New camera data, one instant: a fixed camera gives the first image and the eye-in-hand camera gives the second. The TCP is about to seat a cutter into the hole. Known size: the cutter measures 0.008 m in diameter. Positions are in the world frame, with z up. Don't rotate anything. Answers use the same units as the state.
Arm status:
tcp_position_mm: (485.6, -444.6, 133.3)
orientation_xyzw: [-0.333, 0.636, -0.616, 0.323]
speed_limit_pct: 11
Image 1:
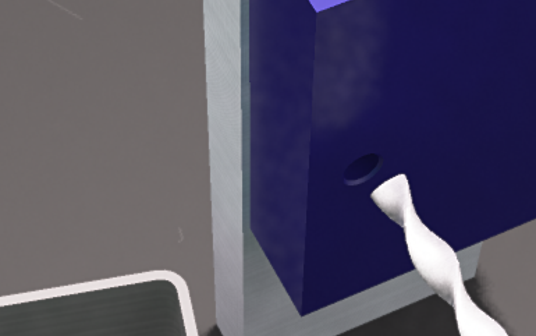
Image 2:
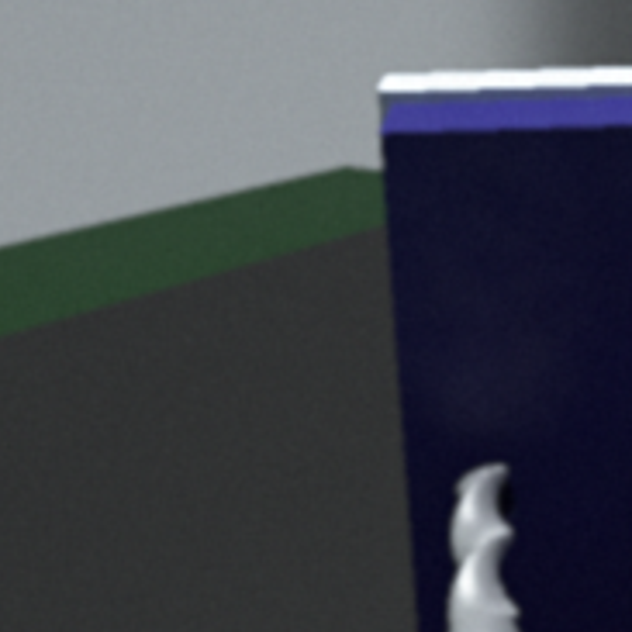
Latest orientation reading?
[-0.333, 0.636, -0.616, 0.323]
